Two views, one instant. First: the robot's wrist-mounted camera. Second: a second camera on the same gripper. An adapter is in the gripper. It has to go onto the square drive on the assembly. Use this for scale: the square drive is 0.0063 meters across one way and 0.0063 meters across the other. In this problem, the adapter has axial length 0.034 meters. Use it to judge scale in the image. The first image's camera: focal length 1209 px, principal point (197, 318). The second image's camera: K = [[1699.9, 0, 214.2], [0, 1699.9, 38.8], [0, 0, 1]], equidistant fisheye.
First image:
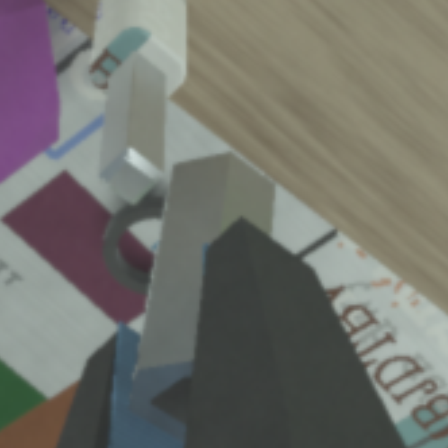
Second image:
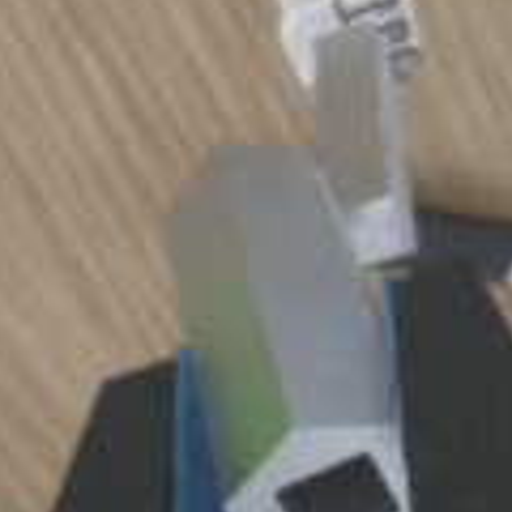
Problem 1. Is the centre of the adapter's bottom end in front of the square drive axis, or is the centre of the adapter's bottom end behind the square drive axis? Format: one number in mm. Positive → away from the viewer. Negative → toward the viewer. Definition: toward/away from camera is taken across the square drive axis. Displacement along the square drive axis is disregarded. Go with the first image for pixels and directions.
0.2

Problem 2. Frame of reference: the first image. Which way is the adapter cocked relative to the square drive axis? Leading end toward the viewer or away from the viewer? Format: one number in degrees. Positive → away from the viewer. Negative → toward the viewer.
-9

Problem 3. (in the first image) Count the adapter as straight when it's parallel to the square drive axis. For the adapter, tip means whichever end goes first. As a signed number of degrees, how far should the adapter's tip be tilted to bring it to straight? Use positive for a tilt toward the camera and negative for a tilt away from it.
-9°

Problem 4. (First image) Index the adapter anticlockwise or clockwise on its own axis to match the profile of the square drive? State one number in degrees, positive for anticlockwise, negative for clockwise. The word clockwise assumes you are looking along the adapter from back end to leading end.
-2

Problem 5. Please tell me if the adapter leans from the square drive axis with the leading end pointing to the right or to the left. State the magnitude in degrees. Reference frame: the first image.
6° right

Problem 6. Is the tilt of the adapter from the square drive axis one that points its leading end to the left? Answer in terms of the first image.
No

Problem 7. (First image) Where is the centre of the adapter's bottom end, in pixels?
(219, 194)

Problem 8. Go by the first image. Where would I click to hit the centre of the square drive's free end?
(130, 180)

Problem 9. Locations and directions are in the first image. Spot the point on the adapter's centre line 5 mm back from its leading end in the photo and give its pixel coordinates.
(215, 221)

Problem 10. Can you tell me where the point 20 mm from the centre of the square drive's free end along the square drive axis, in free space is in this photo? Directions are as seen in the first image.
(123, 272)

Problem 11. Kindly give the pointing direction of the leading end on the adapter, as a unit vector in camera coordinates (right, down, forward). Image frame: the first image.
[0.10, -0.72, 0.68]

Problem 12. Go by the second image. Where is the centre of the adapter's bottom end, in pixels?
(250, 213)

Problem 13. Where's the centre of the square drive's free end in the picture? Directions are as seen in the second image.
(370, 242)

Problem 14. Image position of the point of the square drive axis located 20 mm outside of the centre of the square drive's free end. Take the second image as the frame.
(386, 412)

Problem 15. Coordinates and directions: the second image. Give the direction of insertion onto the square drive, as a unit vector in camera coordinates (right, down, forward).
[0.01, -0.54, 0.84]

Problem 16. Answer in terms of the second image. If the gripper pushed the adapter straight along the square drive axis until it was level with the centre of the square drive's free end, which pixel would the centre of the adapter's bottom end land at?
(250, 192)

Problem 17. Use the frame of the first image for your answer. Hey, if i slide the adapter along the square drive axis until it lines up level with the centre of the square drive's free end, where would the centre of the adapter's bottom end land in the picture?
(219, 183)
